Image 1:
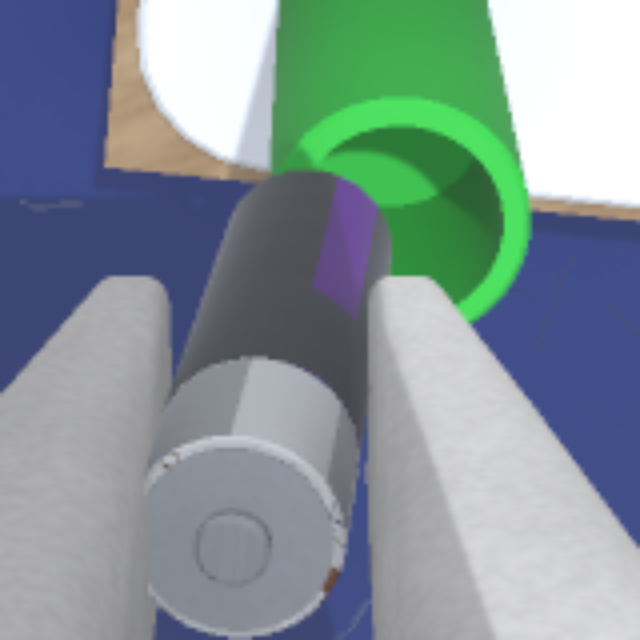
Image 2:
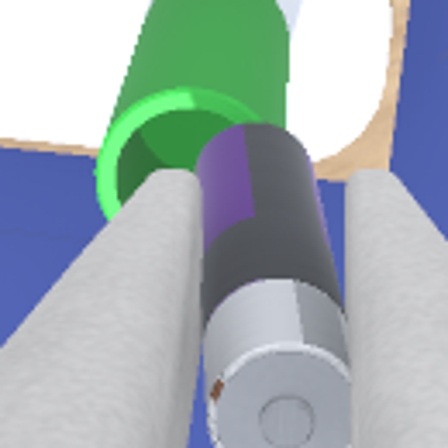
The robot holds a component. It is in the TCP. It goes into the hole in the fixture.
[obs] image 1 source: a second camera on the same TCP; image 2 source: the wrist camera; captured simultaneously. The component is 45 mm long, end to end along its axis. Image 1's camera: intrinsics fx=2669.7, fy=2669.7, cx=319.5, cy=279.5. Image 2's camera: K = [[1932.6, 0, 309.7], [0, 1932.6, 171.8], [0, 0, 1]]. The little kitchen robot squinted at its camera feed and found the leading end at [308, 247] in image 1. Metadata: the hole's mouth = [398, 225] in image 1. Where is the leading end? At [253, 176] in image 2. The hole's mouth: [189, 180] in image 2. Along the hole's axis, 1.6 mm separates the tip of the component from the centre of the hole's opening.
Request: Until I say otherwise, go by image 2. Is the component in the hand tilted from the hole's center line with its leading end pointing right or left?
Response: left
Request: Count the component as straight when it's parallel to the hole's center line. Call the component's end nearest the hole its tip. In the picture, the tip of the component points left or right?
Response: left
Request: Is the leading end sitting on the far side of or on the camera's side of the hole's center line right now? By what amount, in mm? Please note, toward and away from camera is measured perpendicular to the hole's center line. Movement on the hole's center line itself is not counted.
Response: 1.7 mm to the camera's side
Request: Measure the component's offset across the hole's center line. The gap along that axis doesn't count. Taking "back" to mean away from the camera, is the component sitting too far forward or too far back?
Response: too far forward
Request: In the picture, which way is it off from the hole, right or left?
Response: right
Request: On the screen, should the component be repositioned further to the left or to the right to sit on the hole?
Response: It should be repositioned further to the left.
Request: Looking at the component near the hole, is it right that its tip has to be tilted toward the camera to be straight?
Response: No
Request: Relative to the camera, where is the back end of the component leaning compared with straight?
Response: Away from the camera
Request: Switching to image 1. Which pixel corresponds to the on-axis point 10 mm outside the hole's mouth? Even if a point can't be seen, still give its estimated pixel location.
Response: [403, 284]
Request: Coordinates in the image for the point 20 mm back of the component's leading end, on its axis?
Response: [280, 360]
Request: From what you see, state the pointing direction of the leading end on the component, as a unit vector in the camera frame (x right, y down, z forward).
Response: [0.08, -0.33, 0.94]
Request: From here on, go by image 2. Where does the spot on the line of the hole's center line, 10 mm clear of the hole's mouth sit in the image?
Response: [182, 218]
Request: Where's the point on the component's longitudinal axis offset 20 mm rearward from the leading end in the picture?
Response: [266, 269]
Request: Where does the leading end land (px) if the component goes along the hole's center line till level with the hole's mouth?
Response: [254, 171]
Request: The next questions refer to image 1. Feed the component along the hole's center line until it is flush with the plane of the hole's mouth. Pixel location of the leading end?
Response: [308, 238]
